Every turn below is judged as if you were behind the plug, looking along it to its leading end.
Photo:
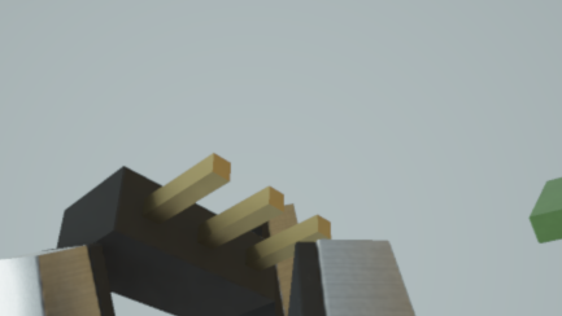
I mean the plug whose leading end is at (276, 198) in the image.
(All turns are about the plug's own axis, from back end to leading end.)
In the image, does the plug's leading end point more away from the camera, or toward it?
Toward

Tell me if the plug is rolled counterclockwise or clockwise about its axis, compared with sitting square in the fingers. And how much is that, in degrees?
Counterclockwise, 31°
